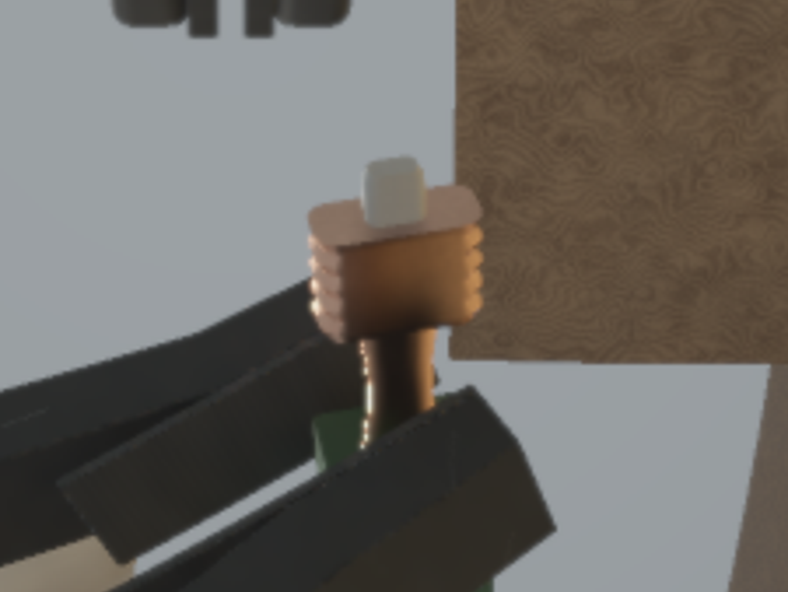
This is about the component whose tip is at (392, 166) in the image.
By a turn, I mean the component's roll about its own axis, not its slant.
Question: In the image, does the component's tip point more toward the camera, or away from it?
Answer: toward

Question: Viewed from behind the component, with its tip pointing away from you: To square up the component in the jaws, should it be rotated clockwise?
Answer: yes
